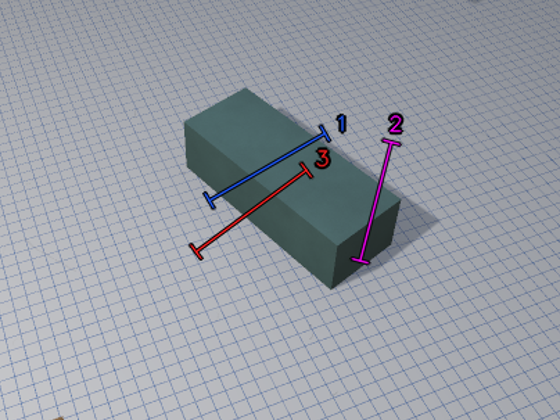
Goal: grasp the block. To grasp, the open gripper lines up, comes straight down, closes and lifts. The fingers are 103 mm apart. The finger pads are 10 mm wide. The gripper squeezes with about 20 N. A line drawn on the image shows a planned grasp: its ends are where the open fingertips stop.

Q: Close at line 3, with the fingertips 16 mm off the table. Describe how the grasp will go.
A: A finger hits the block on the way in.
